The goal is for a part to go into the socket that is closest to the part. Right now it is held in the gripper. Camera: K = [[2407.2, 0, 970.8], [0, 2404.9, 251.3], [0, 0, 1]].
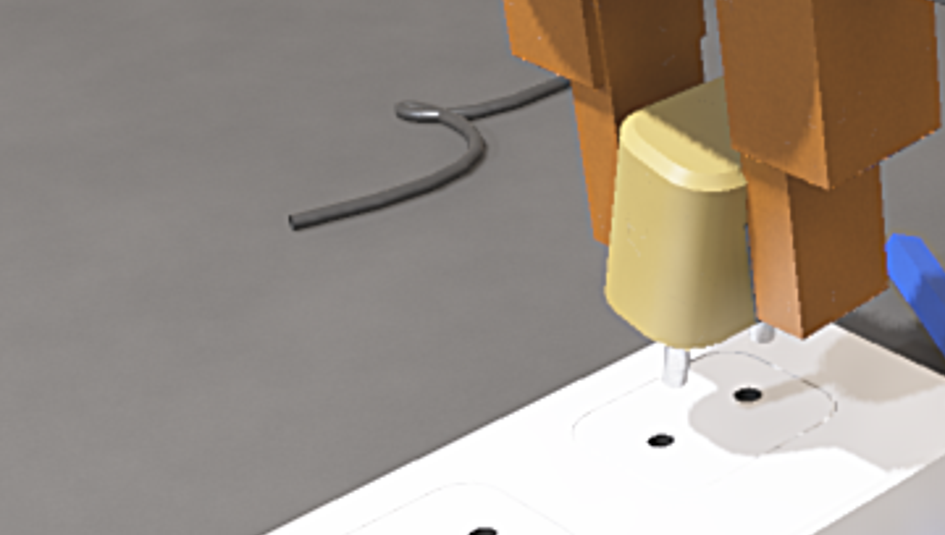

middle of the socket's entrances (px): (705, 417)
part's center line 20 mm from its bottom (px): (731, 262)
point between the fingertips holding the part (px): (739, 268)
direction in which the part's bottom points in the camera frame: [-0.17, 0.78, 0.60]
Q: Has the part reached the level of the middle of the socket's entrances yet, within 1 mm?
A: no
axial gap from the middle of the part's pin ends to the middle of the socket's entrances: 9 mm
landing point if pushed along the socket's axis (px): (721, 408)
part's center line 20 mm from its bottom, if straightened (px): (712, 250)
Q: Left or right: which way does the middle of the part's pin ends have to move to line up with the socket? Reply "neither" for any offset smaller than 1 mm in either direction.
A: left
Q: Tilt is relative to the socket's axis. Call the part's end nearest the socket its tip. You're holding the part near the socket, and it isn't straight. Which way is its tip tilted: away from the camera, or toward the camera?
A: away
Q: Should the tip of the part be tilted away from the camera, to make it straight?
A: No
